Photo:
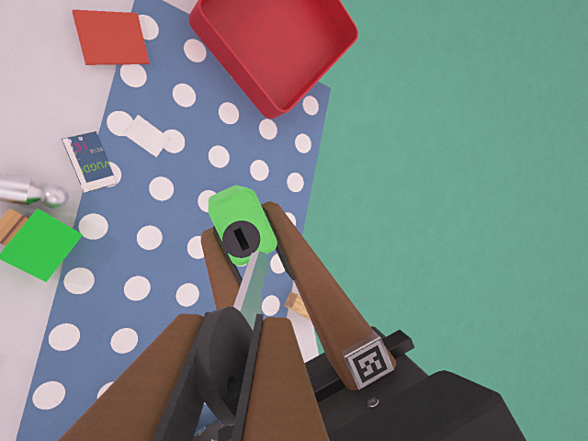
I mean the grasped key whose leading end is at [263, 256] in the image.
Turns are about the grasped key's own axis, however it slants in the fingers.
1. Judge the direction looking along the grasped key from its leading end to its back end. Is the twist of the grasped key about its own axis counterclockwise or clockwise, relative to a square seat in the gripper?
Clockwise
